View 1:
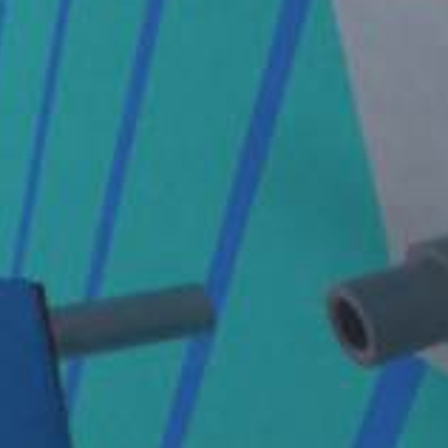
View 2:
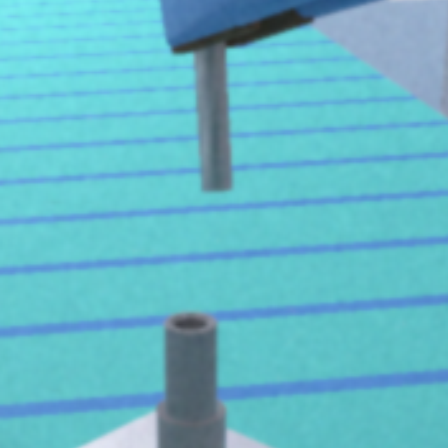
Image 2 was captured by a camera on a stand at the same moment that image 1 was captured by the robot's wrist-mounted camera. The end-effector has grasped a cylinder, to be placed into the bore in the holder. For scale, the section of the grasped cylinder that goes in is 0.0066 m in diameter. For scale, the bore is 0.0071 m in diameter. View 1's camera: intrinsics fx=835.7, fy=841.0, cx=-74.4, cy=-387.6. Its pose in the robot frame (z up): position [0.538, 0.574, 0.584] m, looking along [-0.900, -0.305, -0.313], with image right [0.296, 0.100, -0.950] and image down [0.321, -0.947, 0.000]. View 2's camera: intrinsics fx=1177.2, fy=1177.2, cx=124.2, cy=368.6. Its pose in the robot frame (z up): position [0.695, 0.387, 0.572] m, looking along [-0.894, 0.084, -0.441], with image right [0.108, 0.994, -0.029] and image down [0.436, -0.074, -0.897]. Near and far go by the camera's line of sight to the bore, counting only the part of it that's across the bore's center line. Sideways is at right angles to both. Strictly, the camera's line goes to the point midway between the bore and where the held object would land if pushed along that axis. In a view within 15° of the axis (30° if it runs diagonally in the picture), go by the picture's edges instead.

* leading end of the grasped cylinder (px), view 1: (204, 307)
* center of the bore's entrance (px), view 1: (348, 326)
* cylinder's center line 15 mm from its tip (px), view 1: (120, 322)
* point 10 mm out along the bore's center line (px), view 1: (301, 342)
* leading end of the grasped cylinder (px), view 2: (217, 189)
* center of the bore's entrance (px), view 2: (190, 321)
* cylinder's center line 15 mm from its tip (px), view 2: (213, 115)
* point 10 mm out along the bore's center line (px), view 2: (190, 277)
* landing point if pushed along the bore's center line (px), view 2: (216, 309)
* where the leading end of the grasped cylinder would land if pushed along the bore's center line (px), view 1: (335, 267)

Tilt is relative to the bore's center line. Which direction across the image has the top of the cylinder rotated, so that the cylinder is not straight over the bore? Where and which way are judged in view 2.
Left

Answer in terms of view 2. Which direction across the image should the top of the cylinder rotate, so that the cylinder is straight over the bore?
Right

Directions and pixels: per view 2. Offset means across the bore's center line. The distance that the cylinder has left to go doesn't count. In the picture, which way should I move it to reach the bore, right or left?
left

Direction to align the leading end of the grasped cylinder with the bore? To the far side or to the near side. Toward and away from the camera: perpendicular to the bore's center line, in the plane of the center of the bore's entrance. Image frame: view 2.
near side

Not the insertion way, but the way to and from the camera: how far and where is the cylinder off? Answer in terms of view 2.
6.4 mm too far from the camera

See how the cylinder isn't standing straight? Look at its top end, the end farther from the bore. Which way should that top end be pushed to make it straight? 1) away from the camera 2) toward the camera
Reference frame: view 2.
2

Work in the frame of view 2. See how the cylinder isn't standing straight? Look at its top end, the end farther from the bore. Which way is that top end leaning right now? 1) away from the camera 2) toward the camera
1

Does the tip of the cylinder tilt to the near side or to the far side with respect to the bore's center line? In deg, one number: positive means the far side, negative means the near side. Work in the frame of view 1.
-4.9

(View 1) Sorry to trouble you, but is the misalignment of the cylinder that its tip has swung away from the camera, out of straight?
No
